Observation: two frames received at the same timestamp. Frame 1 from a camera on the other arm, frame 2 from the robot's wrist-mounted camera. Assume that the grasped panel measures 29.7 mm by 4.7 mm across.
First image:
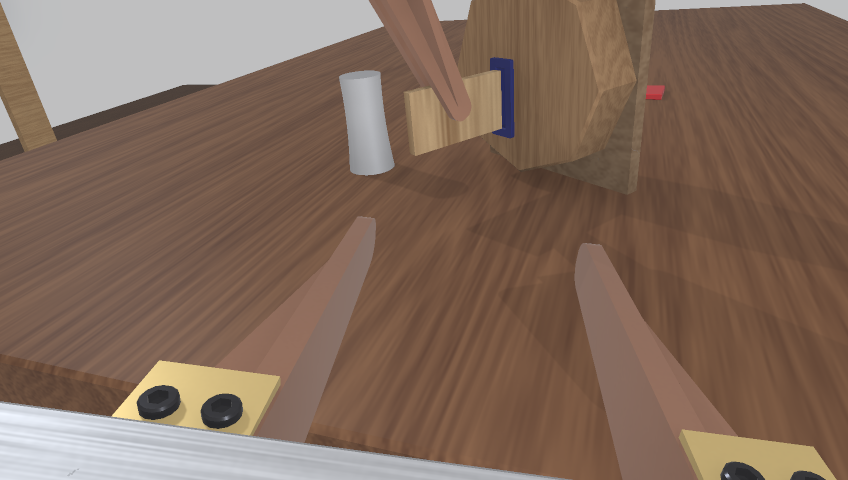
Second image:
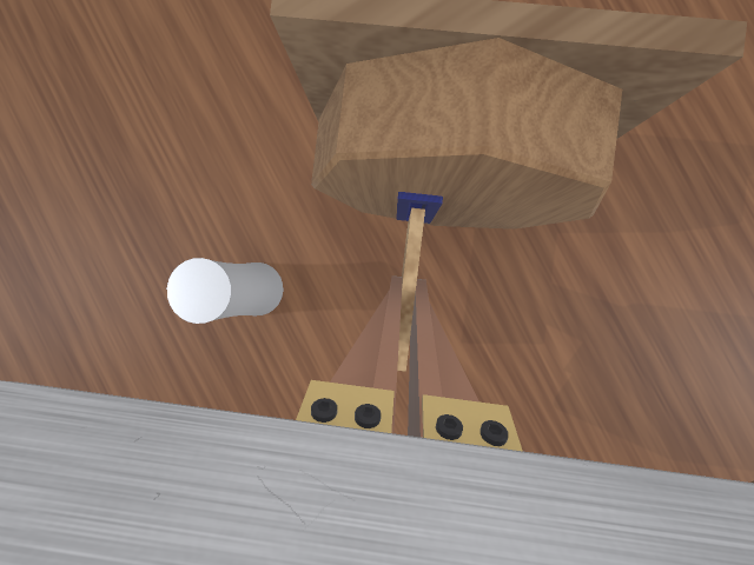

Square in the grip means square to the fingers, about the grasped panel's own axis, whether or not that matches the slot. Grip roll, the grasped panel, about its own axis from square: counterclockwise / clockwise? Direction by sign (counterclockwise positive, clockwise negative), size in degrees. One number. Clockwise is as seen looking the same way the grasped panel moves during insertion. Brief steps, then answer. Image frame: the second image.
Across its tip, its midline runs from (409, 215) to (421, 217)
Square in the fingers, that would run from (409, 215) to (421, 217)
So it's rolled about 0°
Final answer: 0
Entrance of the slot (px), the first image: (500, 98)
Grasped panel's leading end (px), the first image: (498, 99)
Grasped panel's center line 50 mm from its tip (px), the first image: (420, 121)
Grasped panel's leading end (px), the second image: (415, 216)
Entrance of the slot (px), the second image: (416, 212)
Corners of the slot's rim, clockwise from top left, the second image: (411, 203), (427, 204), (420, 220), (407, 219)
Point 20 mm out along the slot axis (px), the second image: (410, 264)
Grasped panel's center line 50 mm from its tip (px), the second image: (400, 345)
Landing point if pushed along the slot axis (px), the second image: (416, 212)
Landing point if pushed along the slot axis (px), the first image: (500, 99)

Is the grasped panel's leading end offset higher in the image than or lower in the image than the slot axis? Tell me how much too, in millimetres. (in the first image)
Lower, 0.1 mm
